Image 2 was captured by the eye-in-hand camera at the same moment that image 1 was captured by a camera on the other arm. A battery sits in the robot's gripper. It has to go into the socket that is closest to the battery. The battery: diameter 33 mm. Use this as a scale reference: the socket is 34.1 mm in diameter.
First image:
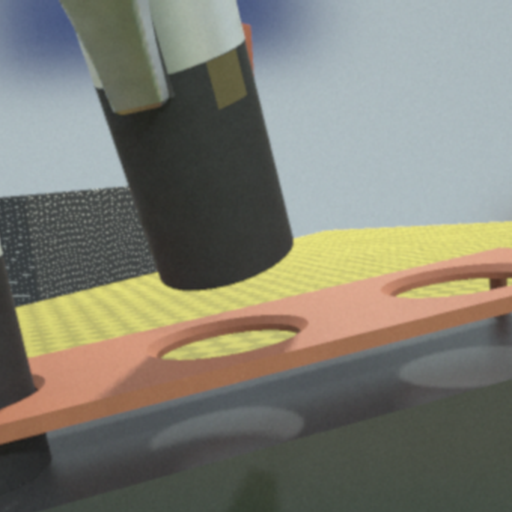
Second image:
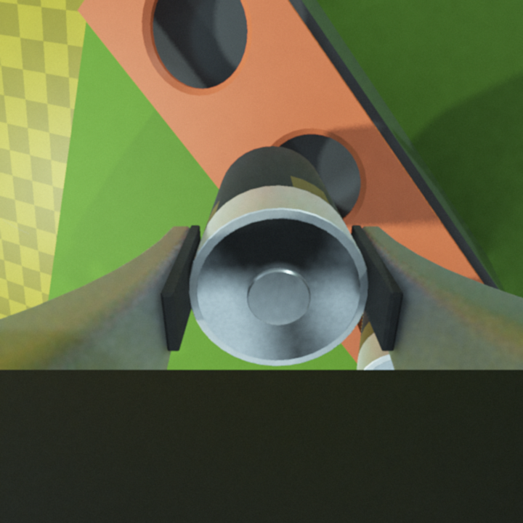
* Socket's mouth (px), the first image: (226, 335)
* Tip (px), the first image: (226, 258)
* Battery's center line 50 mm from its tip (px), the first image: (163, 42)
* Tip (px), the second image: (271, 199)
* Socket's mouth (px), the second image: (309, 185)
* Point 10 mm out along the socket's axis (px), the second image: (304, 193)
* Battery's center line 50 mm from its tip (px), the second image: (276, 268)
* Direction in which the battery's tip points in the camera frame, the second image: [0.00, -0.43, 0.90]
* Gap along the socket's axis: 16 mm
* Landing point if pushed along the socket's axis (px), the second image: (282, 186)
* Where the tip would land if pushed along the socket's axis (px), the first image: (237, 325)

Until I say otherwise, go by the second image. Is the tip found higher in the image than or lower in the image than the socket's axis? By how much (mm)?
Lower, 1 mm

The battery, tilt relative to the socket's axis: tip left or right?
Left

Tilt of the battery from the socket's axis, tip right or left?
Left

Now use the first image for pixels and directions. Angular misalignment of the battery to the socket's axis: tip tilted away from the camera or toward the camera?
Away

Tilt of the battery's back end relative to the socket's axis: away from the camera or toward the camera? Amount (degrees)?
Toward, 15°

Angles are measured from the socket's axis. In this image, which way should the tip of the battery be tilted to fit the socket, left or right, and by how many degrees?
Left, 6 degrees

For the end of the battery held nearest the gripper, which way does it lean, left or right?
left
